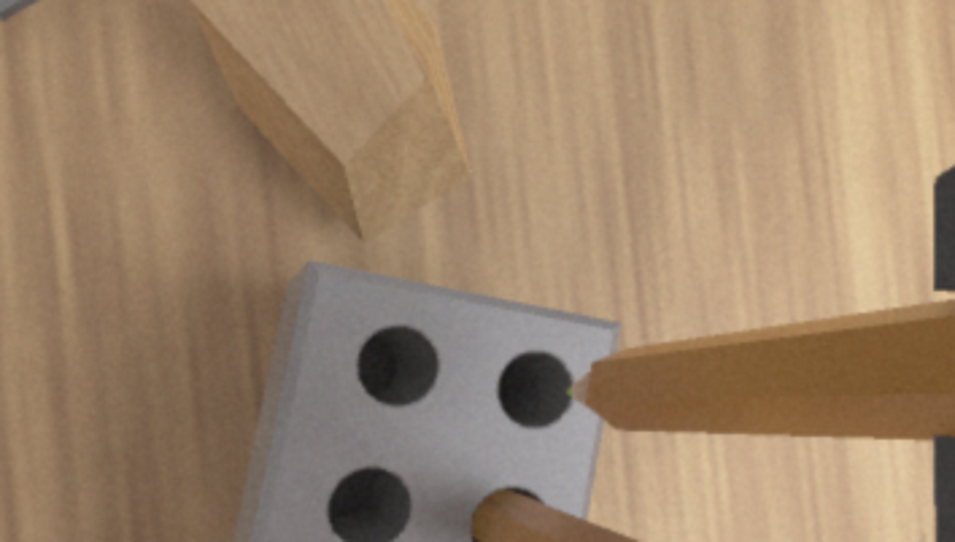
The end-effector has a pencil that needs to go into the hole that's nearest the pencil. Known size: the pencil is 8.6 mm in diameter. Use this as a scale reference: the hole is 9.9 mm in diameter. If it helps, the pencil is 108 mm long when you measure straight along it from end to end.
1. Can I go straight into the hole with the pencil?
Yes. It's lined up and straight, so slide it straight in.

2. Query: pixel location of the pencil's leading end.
(571, 392)

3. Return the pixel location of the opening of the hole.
(535, 389)

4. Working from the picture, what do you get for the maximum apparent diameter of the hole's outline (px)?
77 px

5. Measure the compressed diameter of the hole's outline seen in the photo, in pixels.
74 px

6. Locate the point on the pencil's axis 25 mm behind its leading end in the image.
(644, 387)

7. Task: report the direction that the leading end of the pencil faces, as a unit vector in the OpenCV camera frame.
[-0.40, 0.09, 0.91]

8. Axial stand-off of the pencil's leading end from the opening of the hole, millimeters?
Unclear from nearly end-on: about 7 to 24 mm. A look from the side would help.

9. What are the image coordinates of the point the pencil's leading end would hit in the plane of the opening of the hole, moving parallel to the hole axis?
(533, 389)

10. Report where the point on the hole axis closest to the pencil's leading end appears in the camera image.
(574, 392)
